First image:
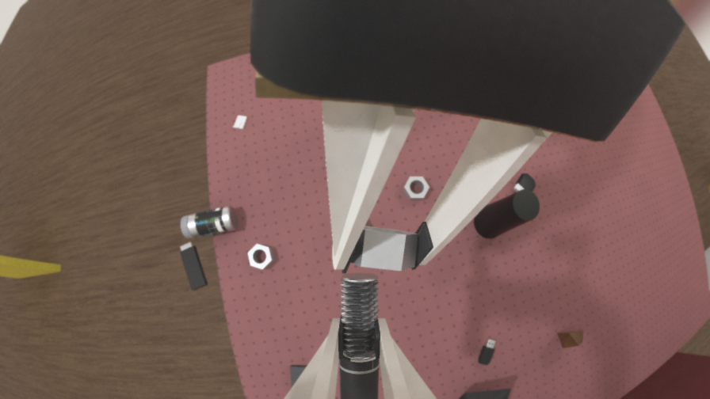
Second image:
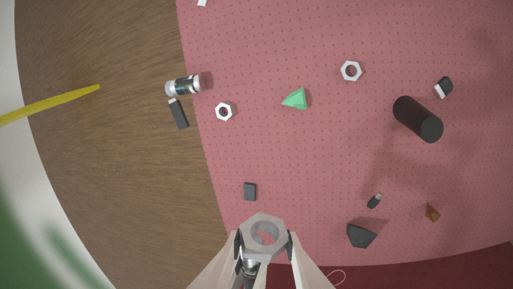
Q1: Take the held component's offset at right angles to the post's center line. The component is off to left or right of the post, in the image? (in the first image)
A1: Right
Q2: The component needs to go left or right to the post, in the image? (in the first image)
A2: Left
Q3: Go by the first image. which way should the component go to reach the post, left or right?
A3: left
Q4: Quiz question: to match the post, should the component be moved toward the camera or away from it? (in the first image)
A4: Away from it
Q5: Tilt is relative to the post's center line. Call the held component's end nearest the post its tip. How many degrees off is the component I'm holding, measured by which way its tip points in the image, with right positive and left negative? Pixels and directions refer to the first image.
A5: -7°
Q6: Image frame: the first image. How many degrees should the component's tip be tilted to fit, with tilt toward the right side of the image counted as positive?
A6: 7°
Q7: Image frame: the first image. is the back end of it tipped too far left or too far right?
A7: right
